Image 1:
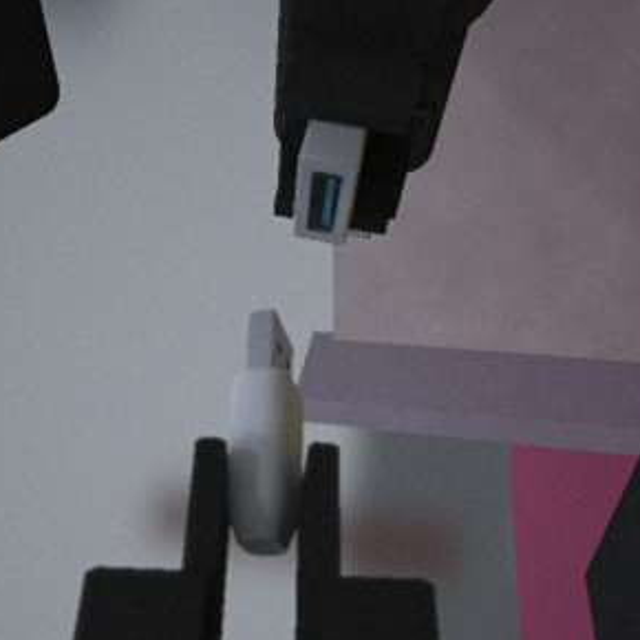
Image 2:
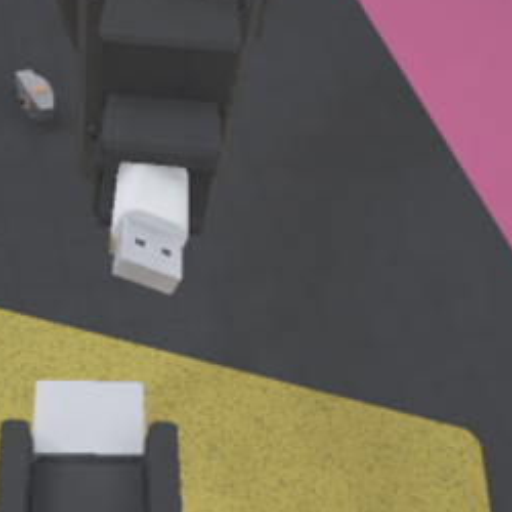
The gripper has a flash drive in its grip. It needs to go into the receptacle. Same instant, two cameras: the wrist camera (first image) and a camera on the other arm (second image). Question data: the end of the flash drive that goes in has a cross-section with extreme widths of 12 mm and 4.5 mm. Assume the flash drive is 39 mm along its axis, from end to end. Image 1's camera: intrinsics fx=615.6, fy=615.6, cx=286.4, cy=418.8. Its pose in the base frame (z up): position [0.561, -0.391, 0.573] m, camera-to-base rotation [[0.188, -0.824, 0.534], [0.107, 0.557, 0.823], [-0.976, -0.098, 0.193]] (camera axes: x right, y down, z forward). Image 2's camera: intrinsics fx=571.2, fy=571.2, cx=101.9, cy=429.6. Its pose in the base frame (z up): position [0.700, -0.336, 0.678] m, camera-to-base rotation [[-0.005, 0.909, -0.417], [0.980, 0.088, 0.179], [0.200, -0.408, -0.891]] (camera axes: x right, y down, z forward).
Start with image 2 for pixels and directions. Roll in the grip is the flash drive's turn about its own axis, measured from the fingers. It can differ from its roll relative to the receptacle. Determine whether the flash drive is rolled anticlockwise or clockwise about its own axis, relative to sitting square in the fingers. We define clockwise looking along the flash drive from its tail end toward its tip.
anticlockwise
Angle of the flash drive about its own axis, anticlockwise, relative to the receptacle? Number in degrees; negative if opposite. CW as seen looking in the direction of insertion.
19
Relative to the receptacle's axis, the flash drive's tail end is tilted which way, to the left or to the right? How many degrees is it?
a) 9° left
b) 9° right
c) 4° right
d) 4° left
c
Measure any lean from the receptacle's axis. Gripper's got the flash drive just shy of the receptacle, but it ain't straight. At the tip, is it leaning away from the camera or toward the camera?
Toward
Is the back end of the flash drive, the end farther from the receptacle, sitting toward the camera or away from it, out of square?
Away from it
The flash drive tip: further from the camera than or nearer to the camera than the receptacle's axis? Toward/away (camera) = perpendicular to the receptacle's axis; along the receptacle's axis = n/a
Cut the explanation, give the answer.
nearer
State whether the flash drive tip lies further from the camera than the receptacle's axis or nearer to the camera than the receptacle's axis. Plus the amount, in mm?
nearer, 4 mm
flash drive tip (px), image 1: x=272, y=330
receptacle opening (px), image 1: x=323, y=204
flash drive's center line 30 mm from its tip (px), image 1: x=264, y=492
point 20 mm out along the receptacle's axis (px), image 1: x=303, y=282
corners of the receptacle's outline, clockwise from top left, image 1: x=312, y=170, x=342, y=175, x=333, y=234, x=305, y=229
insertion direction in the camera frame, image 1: [0.19, -0.82, 0.53]
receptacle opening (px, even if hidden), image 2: x=89, y=394
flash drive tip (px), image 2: x=147, y=276
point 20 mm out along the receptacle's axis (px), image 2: x=91, y=301
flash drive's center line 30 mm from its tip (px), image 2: x=152, y=182
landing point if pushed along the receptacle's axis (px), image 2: x=150, y=383
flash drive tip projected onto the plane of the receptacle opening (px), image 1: x=295, y=243
